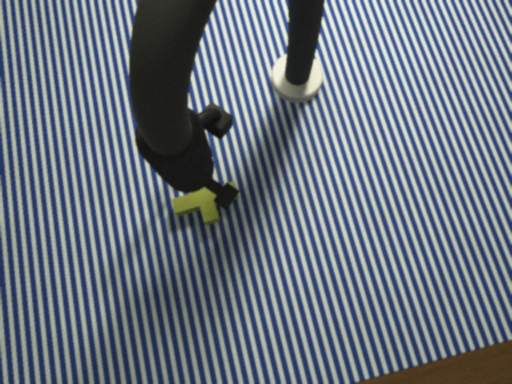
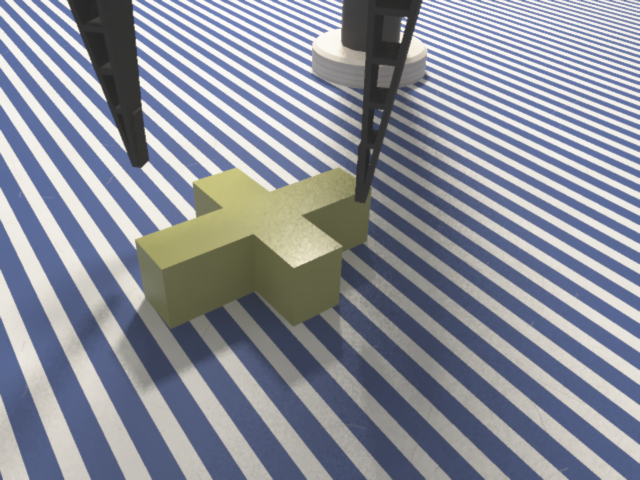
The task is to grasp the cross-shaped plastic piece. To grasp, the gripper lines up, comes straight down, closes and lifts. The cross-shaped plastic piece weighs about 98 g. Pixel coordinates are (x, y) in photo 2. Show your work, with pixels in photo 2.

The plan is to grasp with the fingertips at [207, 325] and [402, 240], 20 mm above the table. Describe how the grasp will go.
Way in: clear.
The fingers overlap it by 10 mm from their tips.
Width at the pads: 22 mm
Once gripped, the pads press on it head-on.
Weight: about 98 g
Center of mass: [262, 240], 38 mm horizontally from the middle of where it's gripped
The pads can hold that.
Answer: It's held firmly, and lifts cleanly.
